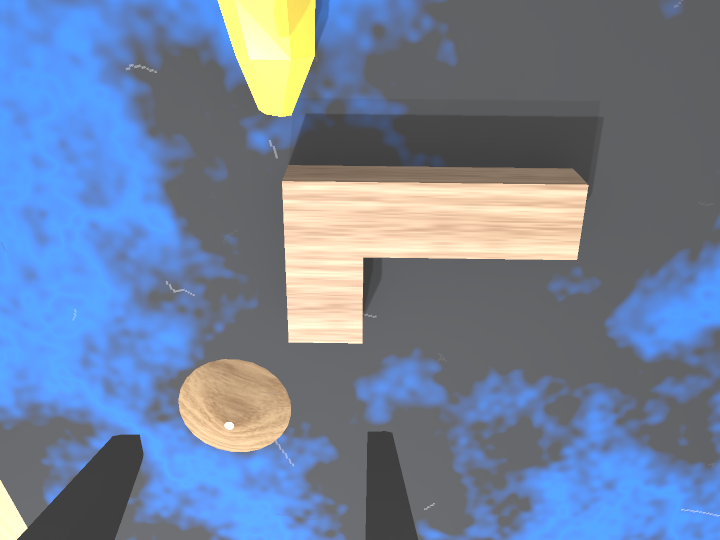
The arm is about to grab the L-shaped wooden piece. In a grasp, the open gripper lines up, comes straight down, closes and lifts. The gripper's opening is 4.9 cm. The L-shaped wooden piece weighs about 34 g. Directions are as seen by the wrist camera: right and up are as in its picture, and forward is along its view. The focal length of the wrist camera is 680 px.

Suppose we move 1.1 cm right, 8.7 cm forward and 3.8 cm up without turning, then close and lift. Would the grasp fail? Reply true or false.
false

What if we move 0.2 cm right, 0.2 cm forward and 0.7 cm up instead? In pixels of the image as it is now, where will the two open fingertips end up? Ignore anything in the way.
[152, 408] and [375, 405]

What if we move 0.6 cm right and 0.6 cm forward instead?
[175, 437] and [392, 434]

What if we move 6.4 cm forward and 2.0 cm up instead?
[208, 328] and [365, 325]

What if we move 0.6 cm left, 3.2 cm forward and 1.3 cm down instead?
[157, 463] and [343, 461]

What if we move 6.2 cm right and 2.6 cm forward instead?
[417, 419] and [610, 417]

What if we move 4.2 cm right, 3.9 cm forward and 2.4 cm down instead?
[339, 494] and [520, 492]

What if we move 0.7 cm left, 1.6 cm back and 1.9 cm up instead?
[78, 370] and [332, 366]
